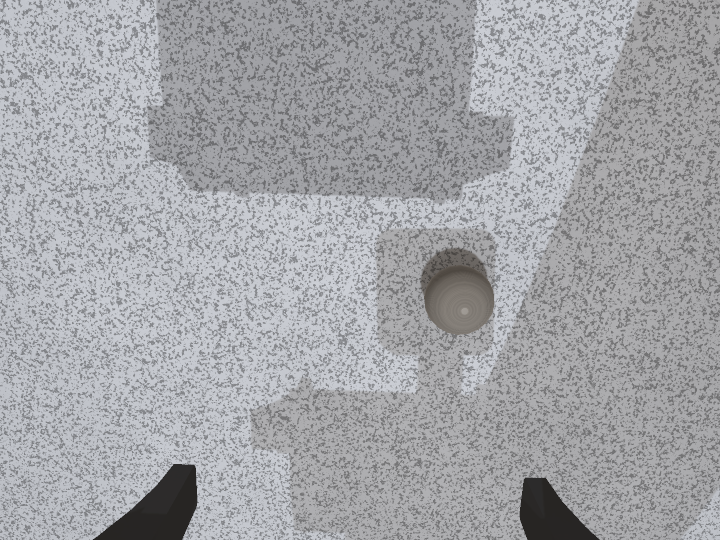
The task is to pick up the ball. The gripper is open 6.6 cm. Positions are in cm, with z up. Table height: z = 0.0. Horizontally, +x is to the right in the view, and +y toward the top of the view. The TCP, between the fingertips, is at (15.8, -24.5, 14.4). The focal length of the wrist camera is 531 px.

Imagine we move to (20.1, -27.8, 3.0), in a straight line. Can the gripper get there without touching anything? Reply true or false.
true
